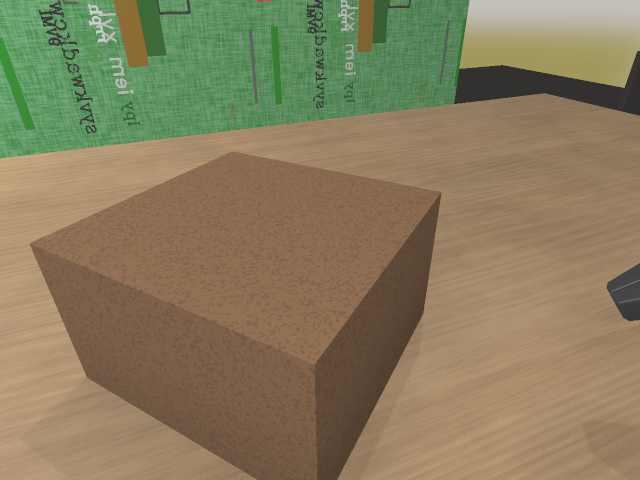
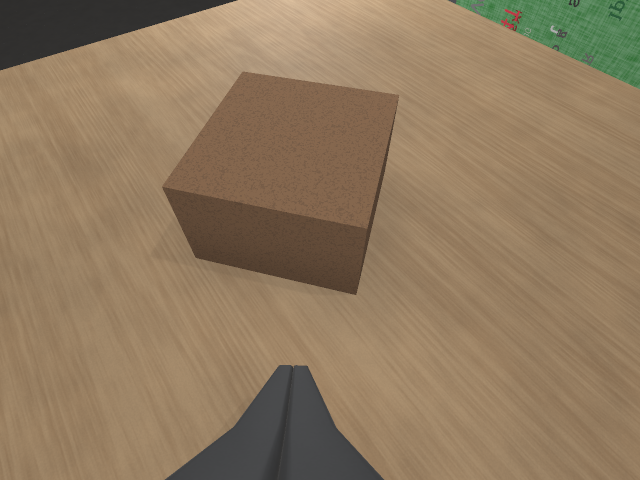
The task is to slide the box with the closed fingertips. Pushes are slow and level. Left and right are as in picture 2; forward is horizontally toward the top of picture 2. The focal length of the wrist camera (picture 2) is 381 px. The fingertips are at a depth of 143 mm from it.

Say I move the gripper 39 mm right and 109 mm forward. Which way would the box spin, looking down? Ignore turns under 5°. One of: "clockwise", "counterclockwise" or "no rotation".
counterclockwise

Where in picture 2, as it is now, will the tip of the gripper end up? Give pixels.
(372, 169)

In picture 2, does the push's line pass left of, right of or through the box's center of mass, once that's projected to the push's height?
Right of it

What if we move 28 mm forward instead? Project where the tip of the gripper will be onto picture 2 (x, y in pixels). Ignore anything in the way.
(296, 305)
